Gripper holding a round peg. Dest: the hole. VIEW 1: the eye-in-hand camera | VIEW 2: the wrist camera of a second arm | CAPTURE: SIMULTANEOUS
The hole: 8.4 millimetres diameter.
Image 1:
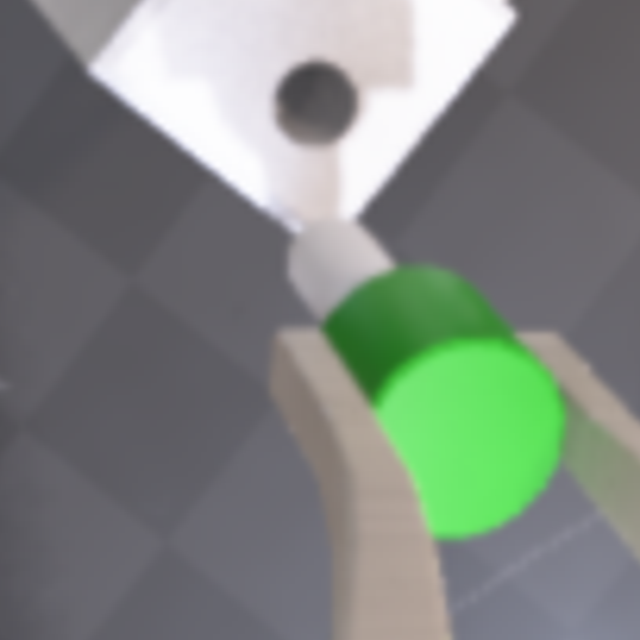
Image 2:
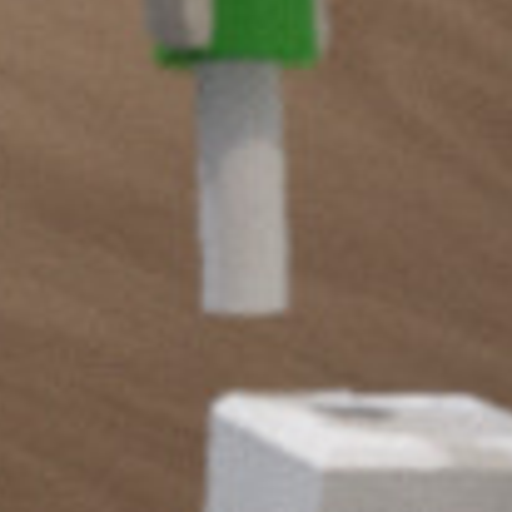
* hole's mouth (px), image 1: [315, 104]
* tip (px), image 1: [330, 258]
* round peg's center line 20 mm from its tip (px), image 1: [391, 339]
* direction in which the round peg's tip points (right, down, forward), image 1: [-0.01, -0.40, 0.92]
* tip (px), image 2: [245, 309]
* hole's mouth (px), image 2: [351, 411]
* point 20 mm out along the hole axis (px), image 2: [361, 199]
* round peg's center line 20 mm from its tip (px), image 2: [238, 106]
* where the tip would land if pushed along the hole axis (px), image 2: [242, 393]
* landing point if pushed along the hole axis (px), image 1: [308, 234]
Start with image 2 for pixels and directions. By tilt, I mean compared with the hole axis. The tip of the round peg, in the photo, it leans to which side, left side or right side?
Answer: right
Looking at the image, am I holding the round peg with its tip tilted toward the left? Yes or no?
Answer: No
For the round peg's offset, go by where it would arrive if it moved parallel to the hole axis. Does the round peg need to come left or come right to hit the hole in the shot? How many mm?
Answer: Right, 10.7 mm
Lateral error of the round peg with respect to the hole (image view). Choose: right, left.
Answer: Left
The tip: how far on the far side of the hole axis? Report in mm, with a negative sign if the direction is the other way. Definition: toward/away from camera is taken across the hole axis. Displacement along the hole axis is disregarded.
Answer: 6.5
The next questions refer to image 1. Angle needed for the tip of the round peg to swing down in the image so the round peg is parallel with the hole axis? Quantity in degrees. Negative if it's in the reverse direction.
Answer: 4
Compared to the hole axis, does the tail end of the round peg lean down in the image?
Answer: yes
